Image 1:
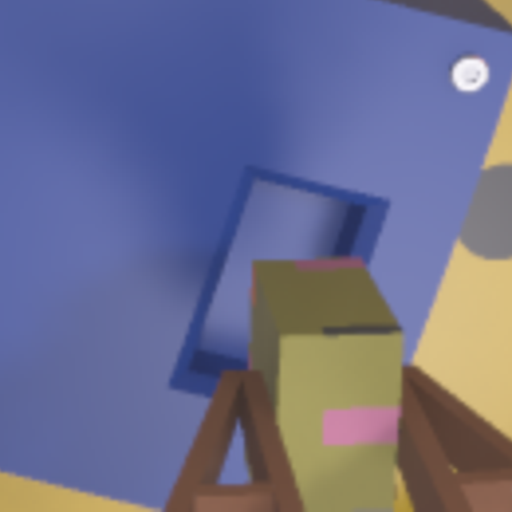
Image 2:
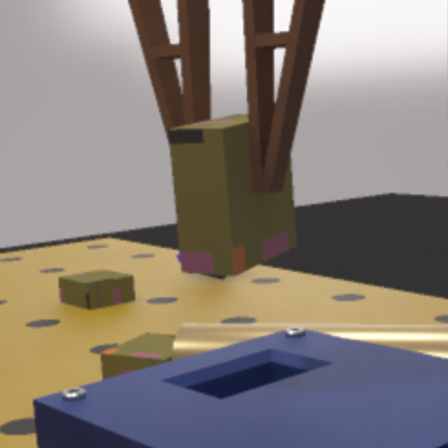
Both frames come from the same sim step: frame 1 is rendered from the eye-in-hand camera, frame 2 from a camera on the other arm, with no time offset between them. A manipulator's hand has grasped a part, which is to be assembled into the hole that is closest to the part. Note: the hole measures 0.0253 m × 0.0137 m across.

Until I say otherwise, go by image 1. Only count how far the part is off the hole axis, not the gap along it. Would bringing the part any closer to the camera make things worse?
Yes

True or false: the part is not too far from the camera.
True

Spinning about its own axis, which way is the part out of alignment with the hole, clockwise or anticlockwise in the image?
It's out anticlockwise.

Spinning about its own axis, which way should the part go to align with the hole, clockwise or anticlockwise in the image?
It should go clockwise.

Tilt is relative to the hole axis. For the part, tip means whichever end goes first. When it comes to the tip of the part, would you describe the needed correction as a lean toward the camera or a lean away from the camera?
Toward

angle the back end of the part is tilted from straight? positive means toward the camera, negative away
+4°

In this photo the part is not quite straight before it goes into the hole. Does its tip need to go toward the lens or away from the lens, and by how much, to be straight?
Toward the lens, 4°
